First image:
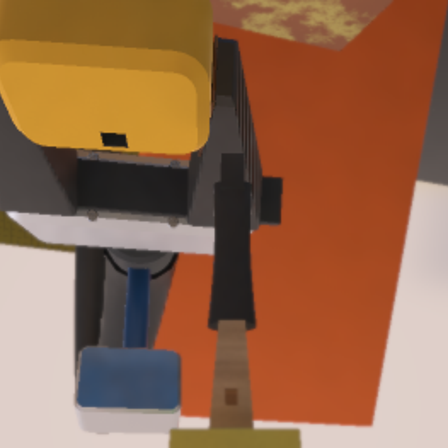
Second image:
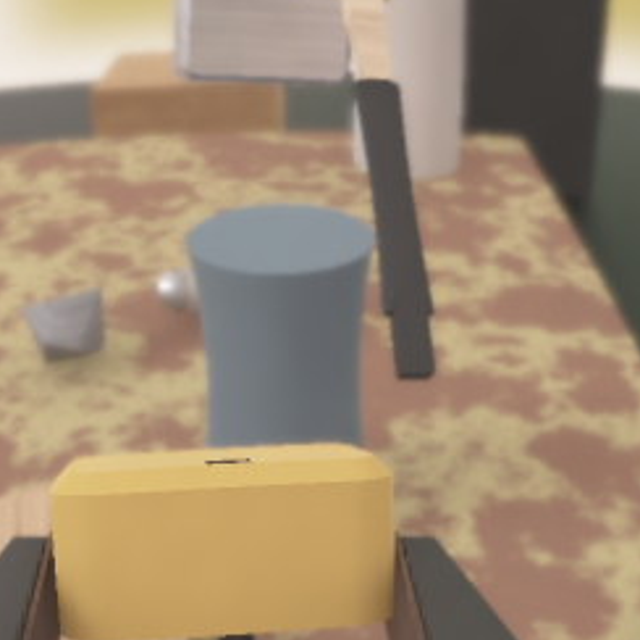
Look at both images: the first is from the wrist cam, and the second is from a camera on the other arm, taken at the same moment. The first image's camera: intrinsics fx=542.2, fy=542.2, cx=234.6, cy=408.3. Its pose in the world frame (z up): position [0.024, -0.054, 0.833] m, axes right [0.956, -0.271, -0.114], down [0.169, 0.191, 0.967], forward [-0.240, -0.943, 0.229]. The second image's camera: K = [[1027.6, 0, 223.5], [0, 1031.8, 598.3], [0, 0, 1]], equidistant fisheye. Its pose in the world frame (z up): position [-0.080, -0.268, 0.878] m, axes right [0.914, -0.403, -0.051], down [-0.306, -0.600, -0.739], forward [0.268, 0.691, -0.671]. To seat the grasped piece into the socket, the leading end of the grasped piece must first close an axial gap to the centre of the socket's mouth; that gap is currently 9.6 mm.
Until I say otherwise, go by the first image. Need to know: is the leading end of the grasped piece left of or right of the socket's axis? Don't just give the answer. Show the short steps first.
Leading end at [232, 160], socket at [114, 140]
Gap along the axis ≈ 9.6 mm
Pushed straight in, it lands at [234, 122]
Its miss has a component of 118.4 px right
Scale that way ≈ 4.68 px/mm
Offset = 118.4 / 4.68 = 25.3 mm
Answer: right
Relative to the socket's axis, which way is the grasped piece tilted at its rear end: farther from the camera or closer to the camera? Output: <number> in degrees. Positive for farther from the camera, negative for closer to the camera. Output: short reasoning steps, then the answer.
If it were straight, the grasped piece would be seen about 50° from end-on
It's seen about 30° from end-on
Its rear end leans 50 - 30 = 20° closer to the camera, so its leading end points farther from the camera
Answer: -20
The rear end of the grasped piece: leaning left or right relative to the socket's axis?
left
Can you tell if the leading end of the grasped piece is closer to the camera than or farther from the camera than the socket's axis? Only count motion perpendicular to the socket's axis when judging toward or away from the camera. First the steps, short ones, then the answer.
The first image: leading end at [232, 160], socket at [114, 140]
The second image: leading end at [416, 376], socket at [228, 461]
Let g be the gap along the axis, d the offset away from the first image's camera, and s the offset to the right in the first image
s ≈ 25.3 mm
In the first image it looks -1.3 mm out along the axis: 0.76 g + 0.64 d - 0.08 s = -1.3
In the second image it looks 10.5 mm out along the axis: 1.0 g - 0.1 d = 10.5
Solving: g = 9.5 mm, d = -10.1 mm
Answer: closer
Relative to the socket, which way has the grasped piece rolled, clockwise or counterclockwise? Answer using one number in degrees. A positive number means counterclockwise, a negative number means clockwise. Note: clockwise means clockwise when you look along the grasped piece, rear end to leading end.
3
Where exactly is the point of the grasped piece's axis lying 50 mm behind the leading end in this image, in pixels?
[231, 339]
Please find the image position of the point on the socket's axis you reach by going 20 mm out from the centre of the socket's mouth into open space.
[105, 218]
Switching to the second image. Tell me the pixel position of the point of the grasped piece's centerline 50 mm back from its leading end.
[373, 69]
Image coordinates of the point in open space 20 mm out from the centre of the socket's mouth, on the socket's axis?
[221, 298]
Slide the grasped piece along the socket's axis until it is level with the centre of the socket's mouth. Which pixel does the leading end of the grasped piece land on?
[417, 447]
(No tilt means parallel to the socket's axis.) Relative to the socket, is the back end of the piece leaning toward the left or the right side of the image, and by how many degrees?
Toward the left side, 3 degrees
